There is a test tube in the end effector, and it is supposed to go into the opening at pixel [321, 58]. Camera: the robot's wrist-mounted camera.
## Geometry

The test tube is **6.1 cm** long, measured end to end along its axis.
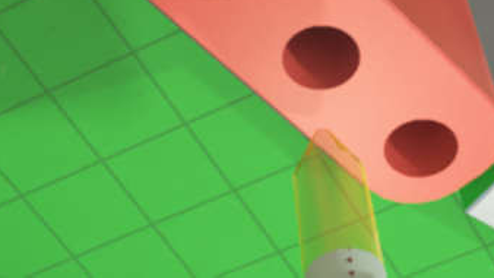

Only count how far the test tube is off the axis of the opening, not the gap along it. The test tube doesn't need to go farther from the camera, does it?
No, it doesn't.

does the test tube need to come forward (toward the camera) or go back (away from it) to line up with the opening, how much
forward, 12 mm

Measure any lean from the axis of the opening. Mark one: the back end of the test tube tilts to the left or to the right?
right

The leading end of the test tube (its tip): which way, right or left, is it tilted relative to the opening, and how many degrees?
Left, 3°

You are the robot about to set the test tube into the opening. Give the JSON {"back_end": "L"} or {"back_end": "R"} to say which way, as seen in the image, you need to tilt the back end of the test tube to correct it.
{"back_end": "L"}
